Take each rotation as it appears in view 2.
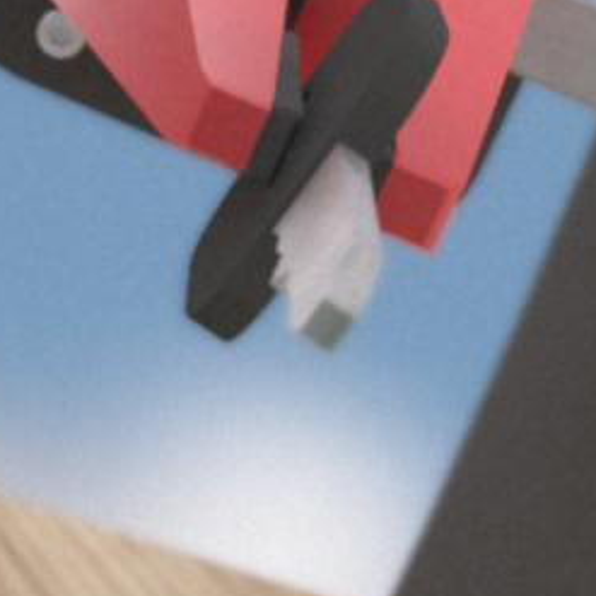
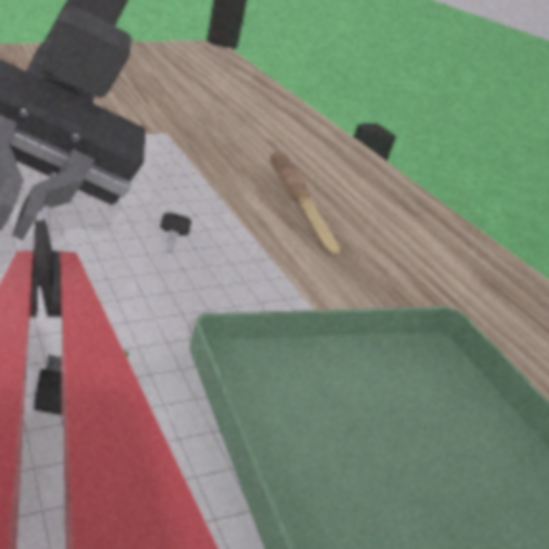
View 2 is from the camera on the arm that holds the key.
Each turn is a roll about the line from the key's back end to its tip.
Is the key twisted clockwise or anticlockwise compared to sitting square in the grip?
Anticlockwise
